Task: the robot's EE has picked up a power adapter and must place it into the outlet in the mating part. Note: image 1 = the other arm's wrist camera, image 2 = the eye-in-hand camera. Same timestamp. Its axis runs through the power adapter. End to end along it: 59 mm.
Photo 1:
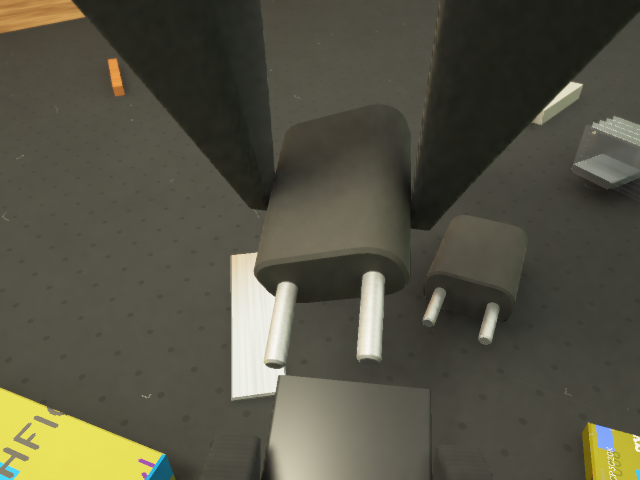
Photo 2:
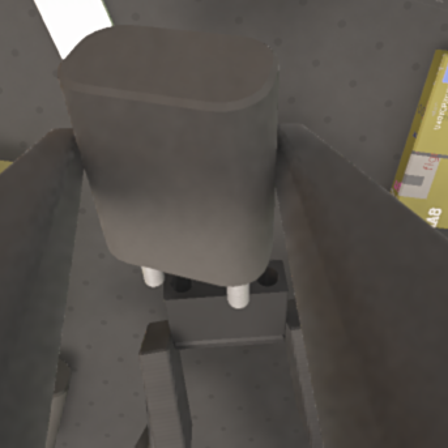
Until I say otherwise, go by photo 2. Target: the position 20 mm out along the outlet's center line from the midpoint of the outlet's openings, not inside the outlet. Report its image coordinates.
x=220, y=222
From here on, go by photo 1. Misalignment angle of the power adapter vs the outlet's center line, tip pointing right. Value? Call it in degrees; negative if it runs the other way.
0.0
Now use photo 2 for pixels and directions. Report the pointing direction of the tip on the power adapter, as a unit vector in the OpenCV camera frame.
[0.09, 0.75, 0.66]
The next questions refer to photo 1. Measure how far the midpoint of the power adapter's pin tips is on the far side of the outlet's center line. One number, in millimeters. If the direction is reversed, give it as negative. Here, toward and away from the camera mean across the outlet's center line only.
-3.5
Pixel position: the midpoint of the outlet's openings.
x=353, y=389
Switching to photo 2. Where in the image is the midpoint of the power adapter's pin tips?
x=195, y=289
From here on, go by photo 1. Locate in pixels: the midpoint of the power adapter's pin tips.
x=319, y=363
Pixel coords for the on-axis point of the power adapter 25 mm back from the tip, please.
x=332, y=250
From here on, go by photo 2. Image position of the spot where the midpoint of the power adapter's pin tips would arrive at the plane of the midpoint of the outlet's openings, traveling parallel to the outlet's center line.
x=196, y=296
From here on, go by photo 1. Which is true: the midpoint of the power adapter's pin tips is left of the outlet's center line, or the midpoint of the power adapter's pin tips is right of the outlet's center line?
Left
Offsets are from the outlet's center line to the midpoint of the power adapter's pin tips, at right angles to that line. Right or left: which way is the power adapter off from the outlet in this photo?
It's off to the left.
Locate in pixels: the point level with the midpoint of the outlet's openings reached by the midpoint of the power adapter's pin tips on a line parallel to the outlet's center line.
x=317, y=379
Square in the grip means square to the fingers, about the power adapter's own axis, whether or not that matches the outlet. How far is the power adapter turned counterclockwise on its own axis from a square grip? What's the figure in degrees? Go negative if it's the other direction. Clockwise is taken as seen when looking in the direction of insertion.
-20.2
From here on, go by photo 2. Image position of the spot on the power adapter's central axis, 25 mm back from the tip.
x=185, y=214
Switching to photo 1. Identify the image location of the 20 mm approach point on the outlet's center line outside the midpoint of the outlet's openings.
x=360, y=294
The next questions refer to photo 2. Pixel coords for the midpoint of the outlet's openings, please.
x=224, y=279
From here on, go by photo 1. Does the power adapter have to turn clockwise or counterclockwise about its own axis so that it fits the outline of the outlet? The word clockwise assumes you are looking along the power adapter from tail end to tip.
Counterclockwise
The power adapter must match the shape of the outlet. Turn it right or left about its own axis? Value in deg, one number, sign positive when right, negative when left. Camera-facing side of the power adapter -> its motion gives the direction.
20.4
